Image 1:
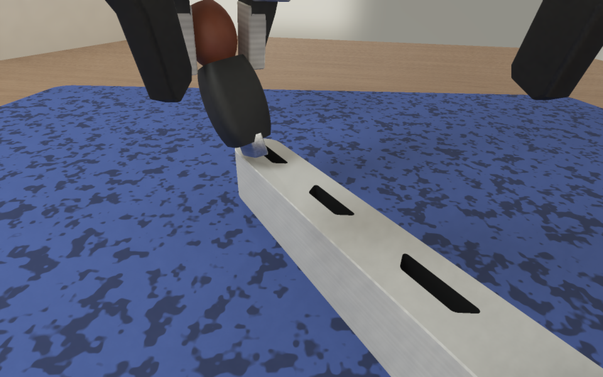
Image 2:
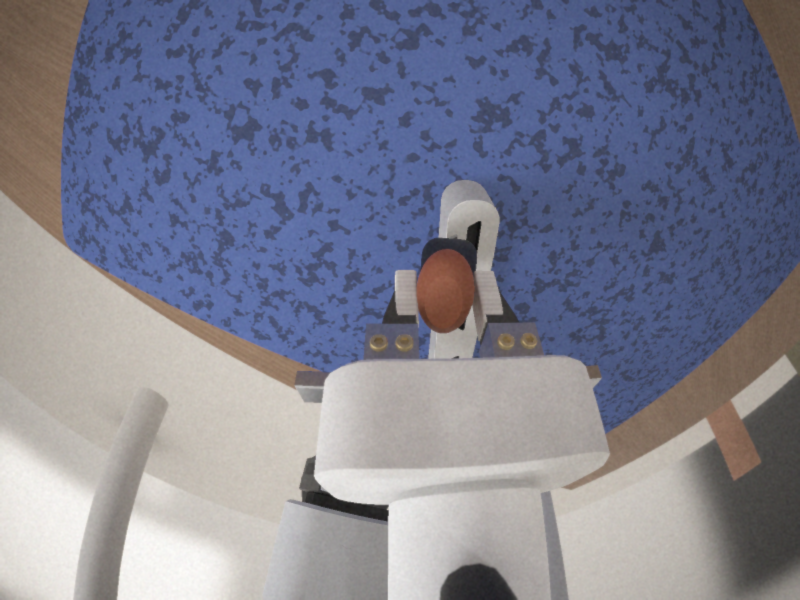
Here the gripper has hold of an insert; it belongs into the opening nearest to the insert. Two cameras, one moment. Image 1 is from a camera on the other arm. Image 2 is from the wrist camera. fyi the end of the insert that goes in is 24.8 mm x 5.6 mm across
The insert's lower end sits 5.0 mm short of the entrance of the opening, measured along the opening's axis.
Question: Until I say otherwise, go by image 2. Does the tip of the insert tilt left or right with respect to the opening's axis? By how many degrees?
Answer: Right, 3 degrees
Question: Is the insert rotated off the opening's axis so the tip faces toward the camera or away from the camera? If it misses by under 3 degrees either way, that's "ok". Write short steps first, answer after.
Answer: Tip at (450, 256)
50 mm back along its center line: (446, 287)
If it were straight, that would be at (464, 323)
The difference has a component of 34.0 px toward the camera
At about 1.92 px/mm, that's 34.0 / 1.92 = 17.7 mm
Its rear end leans asin(17.7 / 50) = 21° that way, so its tip points away from the camera
Final answer: Away
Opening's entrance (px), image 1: (270, 154)
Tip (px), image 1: (253, 154)
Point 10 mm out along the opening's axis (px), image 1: (269, 136)
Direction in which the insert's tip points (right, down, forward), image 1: [0.29, 0.90, 0.34]
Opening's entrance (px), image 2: (472, 242)
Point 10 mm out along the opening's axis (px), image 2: (475, 252)
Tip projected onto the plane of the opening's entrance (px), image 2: (449, 251)
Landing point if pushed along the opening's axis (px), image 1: (254, 163)
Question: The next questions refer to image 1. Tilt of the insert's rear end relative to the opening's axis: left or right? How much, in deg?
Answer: Left, 17 degrees
